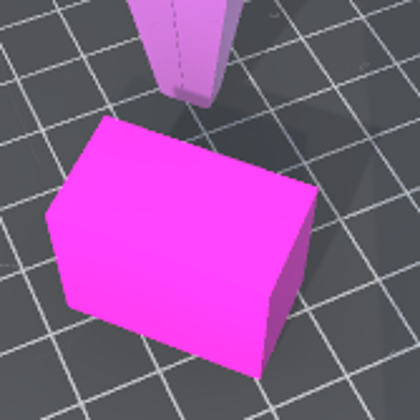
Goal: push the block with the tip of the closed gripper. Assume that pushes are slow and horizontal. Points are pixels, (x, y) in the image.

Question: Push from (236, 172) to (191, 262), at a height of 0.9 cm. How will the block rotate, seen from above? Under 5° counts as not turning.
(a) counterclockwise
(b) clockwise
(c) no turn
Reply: c

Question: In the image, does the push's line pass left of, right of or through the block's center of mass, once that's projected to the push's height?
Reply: Through it

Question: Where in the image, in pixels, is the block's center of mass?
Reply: (184, 251)

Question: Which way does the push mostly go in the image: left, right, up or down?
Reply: down
